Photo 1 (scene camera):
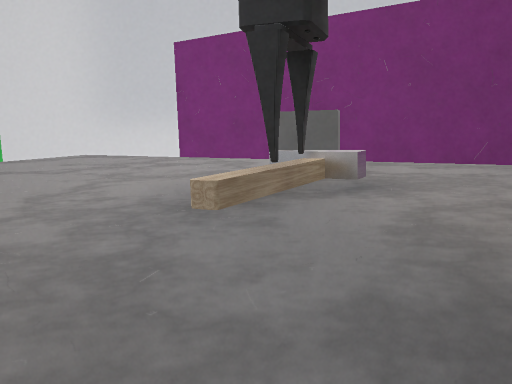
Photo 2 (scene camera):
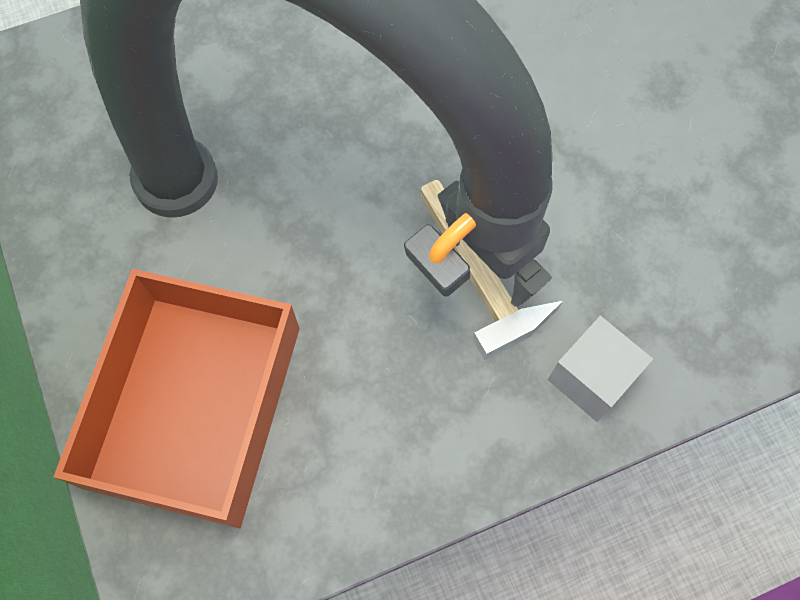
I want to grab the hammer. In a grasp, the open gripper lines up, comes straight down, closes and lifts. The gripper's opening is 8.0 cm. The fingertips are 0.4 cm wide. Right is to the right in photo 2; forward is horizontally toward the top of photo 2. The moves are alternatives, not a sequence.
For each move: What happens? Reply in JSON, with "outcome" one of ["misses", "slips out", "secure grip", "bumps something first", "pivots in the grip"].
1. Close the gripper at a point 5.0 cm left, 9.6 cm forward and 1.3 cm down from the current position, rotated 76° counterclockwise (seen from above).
{"outcome": "pivots in the grip"}
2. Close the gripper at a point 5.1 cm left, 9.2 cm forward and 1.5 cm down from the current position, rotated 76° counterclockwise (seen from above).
{"outcome": "pivots in the grip"}
